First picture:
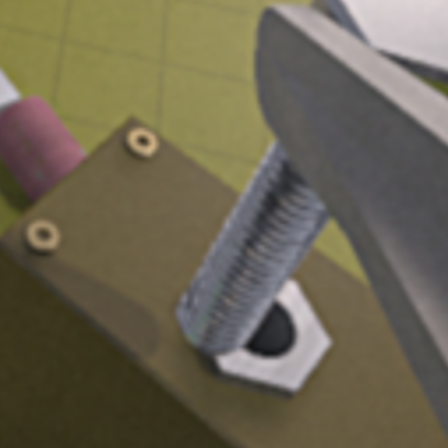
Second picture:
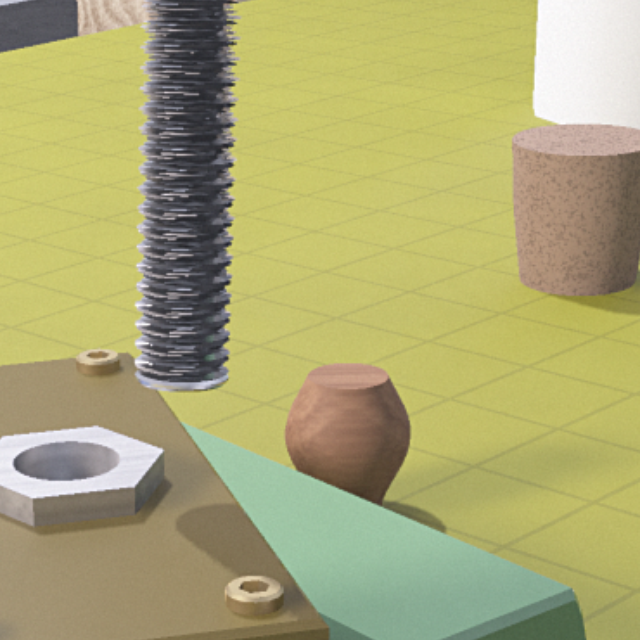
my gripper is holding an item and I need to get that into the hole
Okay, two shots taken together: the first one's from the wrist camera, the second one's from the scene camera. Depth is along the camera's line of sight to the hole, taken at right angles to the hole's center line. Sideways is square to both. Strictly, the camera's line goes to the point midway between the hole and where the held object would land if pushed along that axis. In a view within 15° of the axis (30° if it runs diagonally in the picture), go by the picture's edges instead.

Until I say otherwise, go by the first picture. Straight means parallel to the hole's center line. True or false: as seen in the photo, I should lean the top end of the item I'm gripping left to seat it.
True
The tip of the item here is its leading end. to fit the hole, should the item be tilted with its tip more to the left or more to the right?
right
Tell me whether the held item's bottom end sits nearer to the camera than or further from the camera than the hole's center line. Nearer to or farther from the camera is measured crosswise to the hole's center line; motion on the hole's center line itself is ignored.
Nearer
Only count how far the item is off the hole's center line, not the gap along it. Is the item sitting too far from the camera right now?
No
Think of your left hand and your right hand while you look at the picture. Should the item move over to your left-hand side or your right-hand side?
It should move over to the right-hand side.
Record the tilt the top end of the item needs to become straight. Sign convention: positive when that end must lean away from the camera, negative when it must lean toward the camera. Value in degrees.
5°
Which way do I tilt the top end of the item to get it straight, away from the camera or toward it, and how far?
Away from the camera, 5 degrees
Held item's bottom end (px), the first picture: (211, 322)
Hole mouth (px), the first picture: (259, 323)
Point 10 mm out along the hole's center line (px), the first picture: (279, 286)
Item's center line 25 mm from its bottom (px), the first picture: (268, 233)
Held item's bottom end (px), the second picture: (181, 381)
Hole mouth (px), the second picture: (66, 460)
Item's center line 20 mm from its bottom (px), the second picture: (186, 187)
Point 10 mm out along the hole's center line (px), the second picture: (62, 371)
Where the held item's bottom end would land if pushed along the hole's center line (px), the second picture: (183, 461)
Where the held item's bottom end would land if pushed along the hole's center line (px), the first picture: (195, 356)
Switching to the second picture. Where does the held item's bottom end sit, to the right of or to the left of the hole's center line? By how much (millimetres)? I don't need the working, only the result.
12.3 mm right
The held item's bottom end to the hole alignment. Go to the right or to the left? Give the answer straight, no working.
Left
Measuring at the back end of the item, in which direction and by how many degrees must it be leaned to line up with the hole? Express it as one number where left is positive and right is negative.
+3°
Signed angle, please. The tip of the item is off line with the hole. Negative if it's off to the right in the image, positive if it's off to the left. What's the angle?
3°
